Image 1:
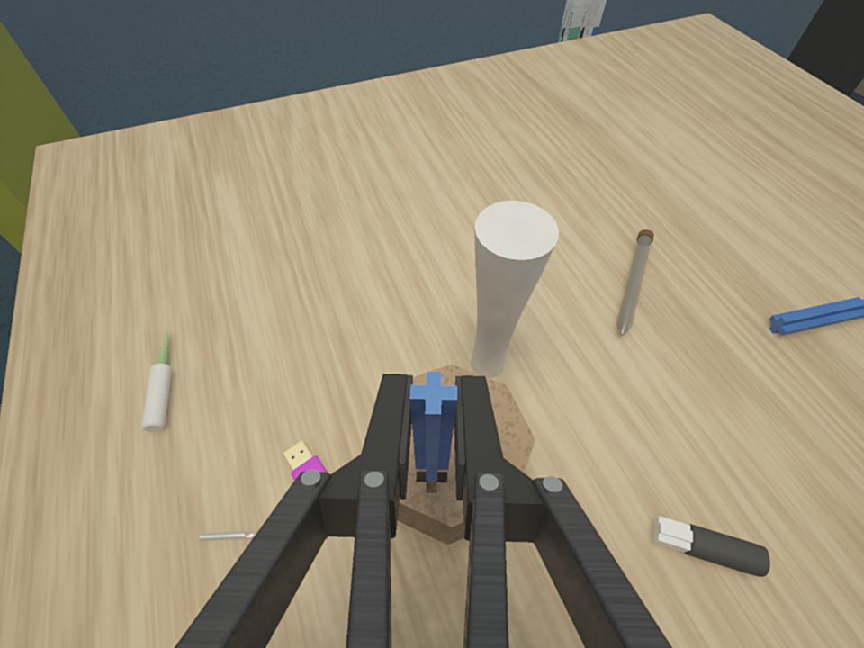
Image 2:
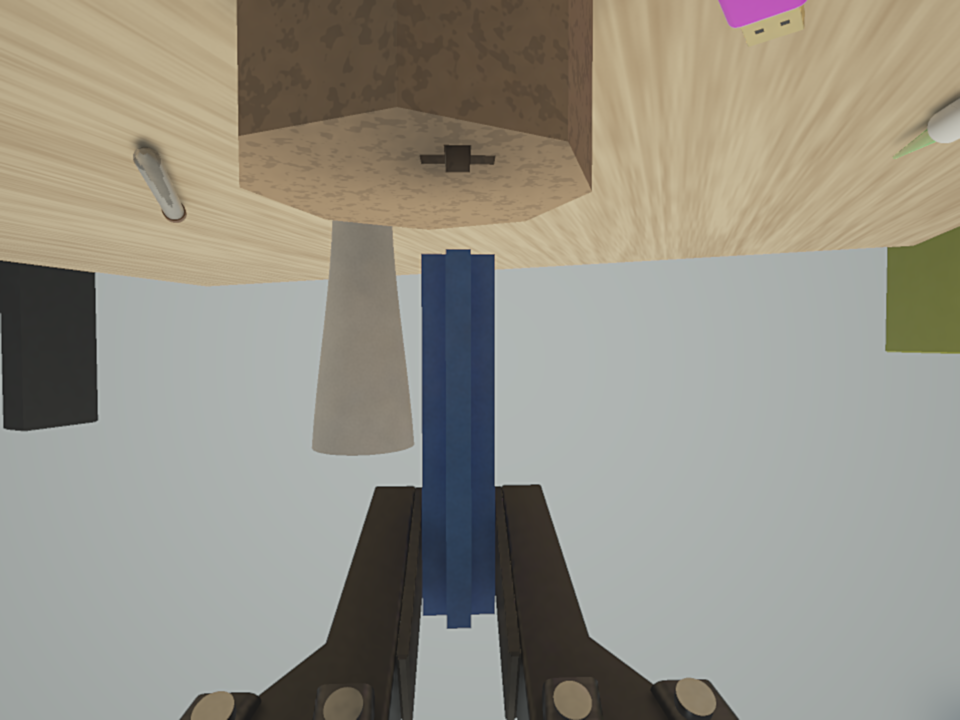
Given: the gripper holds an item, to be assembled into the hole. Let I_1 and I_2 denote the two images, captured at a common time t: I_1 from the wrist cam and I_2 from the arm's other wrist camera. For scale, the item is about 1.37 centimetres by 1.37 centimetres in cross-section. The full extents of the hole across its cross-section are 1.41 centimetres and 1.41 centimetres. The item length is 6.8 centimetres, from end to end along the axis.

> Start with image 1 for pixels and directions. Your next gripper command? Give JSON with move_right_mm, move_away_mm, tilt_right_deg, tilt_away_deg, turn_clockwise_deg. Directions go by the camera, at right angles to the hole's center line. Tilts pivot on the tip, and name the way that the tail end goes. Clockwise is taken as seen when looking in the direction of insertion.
{"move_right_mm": 0.1, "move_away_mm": 0.0, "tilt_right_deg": 0, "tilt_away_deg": 0, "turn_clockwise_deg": 0}
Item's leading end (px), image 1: (432, 464)
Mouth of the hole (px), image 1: (431, 476)
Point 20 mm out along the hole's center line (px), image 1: (432, 462)
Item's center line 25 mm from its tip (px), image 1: (432, 443)
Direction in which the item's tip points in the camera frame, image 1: [-0.01, 0.56, 0.83]
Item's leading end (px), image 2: (458, 256)
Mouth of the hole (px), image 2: (457, 159)
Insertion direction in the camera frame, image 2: [0.00, -1.00, -0.03]
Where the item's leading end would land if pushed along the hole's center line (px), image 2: (458, 159)
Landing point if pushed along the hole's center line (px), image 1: (431, 476)
